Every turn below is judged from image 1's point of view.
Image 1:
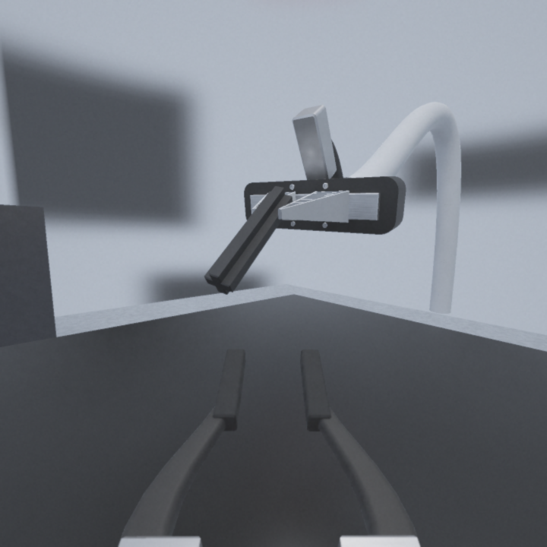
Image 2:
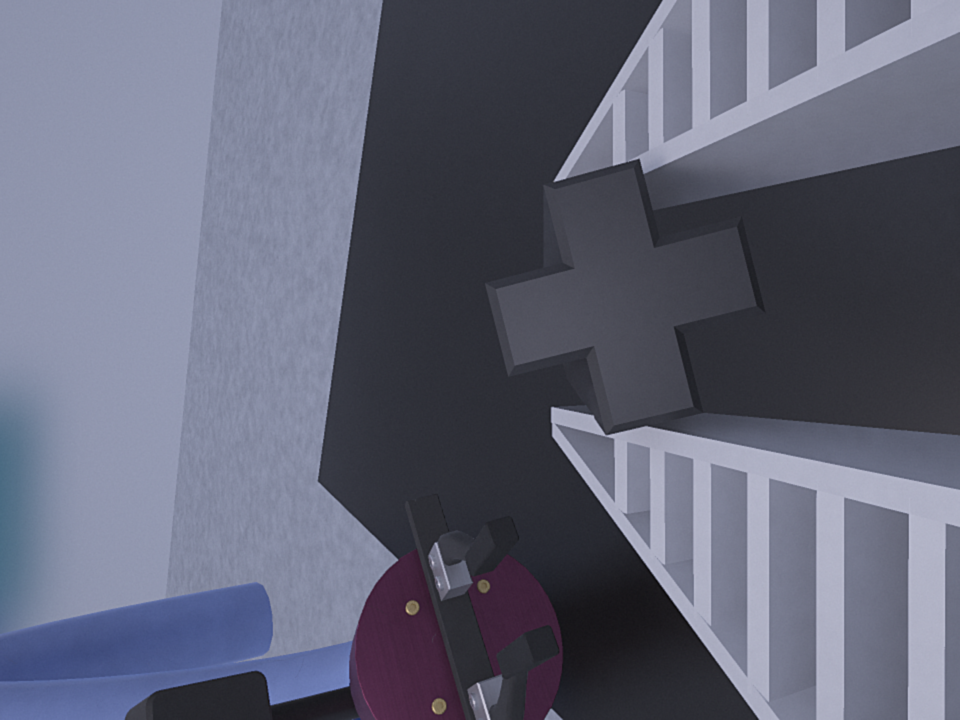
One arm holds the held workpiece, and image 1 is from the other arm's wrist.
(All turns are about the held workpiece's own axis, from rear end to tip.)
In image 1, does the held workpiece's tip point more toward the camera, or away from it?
toward
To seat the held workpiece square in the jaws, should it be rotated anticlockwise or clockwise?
anticlockwise
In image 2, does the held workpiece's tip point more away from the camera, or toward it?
away
